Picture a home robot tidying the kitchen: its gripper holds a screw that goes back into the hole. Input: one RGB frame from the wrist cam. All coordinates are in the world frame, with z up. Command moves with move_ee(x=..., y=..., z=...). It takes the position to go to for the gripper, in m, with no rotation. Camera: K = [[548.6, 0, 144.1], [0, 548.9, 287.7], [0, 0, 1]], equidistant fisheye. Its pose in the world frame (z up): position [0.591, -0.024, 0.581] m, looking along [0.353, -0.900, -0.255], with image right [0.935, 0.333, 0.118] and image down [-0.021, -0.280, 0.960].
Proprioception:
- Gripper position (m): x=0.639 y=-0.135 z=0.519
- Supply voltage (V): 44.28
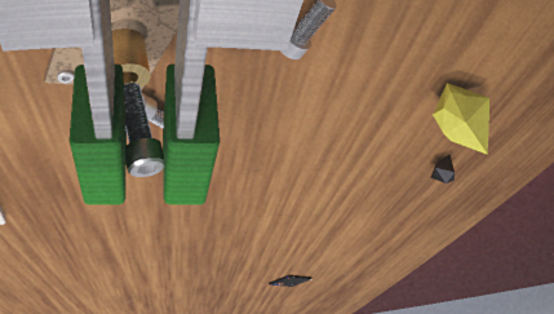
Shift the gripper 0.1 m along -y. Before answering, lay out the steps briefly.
Now at x=0.639 y=-0.135 z=0.519
Move by x=0.000 y=-0.100 z=0.000
x: 0.639 + 0.000 = 0.639
y: -0.135 - 0.100 = -0.235
z: 0.519 + 0.000 = 0.519
Final answer: move_ee(x=0.639, y=-0.235, z=0.519)
